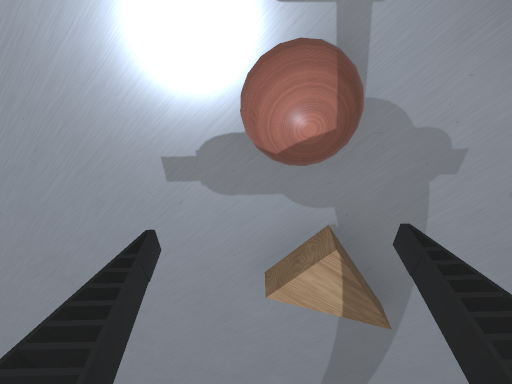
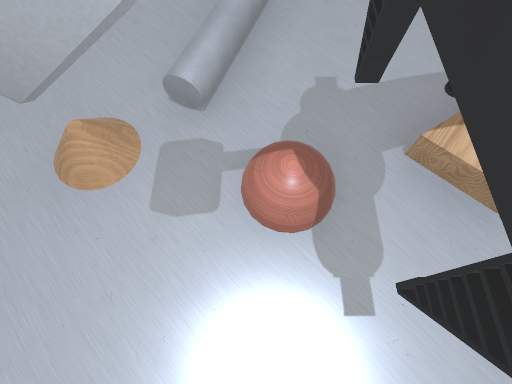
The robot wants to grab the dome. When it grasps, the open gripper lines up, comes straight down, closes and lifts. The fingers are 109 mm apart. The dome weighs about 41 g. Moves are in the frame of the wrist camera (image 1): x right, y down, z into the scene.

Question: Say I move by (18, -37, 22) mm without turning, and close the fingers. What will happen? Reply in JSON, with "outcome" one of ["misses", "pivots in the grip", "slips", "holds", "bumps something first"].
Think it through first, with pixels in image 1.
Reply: Open fingertips: (206, 163) and (408, 158)
Their height above the table: 17 mm
Way in: clear.
The fingers overlap it by 10 mm from their tips.
They meet a corner or a slope.
That's too steep for friction to hold.
Answer: {"outcome": "slips"}
